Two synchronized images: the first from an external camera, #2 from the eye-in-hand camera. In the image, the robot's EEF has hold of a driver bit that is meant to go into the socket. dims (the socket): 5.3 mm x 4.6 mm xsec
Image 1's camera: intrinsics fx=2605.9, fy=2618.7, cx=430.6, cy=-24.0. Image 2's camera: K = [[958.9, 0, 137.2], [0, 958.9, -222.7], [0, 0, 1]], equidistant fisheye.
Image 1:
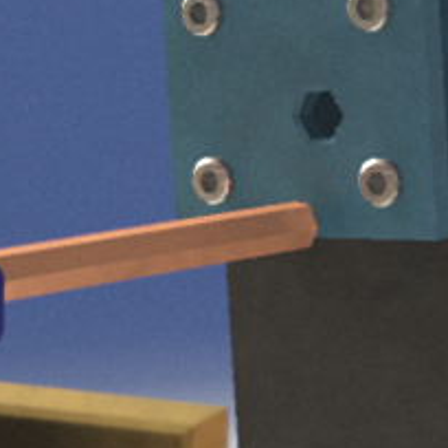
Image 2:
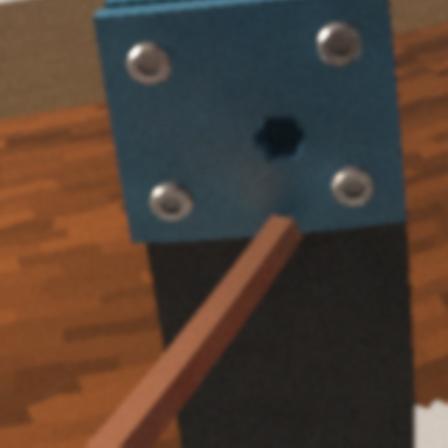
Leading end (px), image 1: x=305, y=223
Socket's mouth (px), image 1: x=317, y=115
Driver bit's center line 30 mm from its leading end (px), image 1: x=36, y=269
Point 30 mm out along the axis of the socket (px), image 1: x=123, y=152
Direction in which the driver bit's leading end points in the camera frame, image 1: [0.77, -0.07, 0.64]
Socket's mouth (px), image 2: x=280, y=139
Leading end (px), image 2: x=283, y=231
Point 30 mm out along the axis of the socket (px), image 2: x=266, y=292
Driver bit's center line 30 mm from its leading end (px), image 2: x=156, y=400
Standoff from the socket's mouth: 2.4 mm
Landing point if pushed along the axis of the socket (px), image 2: x=284, y=221
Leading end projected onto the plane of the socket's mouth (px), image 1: x=318, y=220
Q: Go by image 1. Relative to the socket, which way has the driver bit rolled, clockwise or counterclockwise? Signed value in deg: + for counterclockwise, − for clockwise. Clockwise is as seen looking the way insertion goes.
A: -5
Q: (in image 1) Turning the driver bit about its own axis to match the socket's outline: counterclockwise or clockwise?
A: Counterclockwise
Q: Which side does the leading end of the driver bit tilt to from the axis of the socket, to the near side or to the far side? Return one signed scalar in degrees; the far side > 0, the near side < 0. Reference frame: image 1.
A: -18
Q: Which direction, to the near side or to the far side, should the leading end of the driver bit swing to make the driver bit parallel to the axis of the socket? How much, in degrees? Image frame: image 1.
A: Far side, 18°
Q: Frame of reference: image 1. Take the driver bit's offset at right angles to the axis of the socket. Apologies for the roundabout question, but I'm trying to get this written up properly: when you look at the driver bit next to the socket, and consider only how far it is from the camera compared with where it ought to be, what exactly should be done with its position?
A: Move it closer to the camera
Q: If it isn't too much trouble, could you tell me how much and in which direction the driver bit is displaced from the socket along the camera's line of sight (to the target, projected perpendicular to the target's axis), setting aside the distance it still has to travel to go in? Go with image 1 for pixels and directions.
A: 2.5 mm away from the camera
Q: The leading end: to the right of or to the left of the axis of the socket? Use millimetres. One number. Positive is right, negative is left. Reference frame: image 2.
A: 1.1
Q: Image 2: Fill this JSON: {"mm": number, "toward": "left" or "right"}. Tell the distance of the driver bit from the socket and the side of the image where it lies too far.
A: {"mm": 1.1, "toward": "right"}
